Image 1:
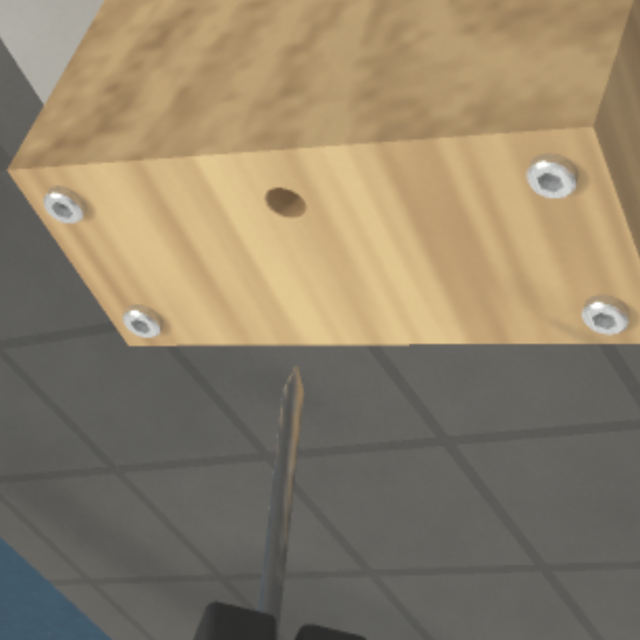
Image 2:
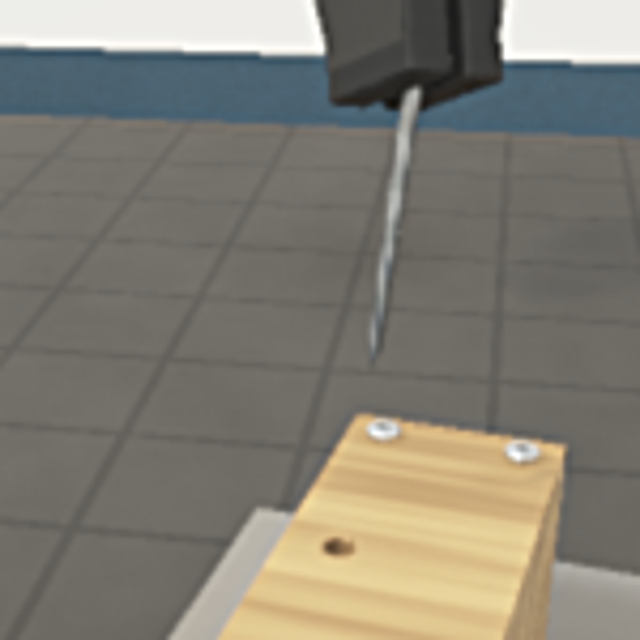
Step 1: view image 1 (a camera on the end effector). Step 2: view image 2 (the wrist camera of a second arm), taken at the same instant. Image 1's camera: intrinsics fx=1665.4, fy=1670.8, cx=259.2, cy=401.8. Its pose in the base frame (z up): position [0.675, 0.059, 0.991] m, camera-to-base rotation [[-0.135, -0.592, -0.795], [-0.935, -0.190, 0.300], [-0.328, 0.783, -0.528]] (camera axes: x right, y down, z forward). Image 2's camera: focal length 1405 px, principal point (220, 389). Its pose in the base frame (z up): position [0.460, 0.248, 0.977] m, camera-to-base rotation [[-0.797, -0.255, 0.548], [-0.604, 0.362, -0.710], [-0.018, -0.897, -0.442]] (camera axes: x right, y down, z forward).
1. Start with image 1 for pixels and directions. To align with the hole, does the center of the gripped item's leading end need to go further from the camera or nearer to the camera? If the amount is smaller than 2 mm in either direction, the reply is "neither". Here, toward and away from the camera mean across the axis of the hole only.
further

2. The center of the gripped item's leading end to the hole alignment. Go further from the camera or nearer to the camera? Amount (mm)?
4 mm further

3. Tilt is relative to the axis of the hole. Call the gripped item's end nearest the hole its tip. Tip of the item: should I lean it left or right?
Right.

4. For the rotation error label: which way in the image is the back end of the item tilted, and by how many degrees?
Right, 12.5°

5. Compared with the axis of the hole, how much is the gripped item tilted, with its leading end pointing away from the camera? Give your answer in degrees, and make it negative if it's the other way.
5.7

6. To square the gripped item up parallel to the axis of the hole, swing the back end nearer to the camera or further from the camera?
further
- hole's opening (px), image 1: (285, 203)
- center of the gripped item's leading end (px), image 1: (296, 366)
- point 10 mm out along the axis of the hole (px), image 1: (255, 272)
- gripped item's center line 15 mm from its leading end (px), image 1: (282, 491)
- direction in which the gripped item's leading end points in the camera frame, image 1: [0.10, -0.80, 0.59]
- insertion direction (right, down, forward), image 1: [0.33, -0.78, 0.53]
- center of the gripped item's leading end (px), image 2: (371, 369)
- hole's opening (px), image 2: (339, 546)
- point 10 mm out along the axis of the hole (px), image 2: (341, 480)
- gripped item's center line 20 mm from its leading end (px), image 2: (394, 216)
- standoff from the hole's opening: 22 mm
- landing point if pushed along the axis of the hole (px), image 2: (366, 515)
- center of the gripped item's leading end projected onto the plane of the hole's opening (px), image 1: (361, 208)

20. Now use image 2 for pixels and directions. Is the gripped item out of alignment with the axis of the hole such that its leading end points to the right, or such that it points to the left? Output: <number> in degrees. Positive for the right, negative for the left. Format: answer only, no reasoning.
-6.5
